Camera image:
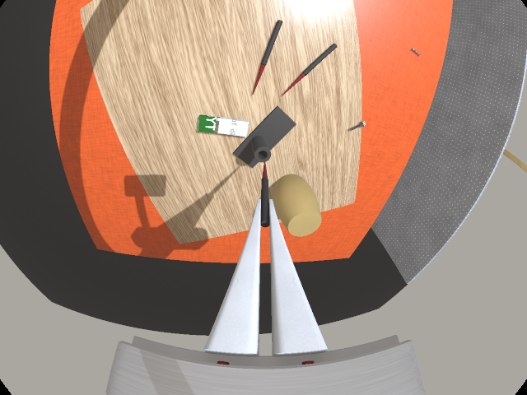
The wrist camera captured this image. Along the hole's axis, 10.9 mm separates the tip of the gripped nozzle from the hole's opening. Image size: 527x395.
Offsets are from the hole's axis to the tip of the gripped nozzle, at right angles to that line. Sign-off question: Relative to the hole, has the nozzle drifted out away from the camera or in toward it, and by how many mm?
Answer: Out away from the camera, 3.3 mm

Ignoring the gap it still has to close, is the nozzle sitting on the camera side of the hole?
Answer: No

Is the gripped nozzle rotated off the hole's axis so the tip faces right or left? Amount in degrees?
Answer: Right, 8 deg

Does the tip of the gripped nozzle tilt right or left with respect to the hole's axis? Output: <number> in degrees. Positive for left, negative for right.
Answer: -8

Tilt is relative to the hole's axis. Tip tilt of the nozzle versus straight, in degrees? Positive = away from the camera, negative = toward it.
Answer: +4°

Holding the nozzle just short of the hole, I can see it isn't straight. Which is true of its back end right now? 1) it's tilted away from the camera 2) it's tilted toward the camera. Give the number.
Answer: 2

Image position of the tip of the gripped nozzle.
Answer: (264, 161)

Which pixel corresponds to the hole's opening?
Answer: (262, 155)

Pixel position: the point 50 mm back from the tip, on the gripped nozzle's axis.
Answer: (264, 183)

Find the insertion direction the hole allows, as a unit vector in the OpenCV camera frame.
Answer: [-0.15, -0.59, 0.80]

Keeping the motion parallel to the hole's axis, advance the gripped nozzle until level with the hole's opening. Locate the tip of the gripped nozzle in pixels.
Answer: (263, 157)
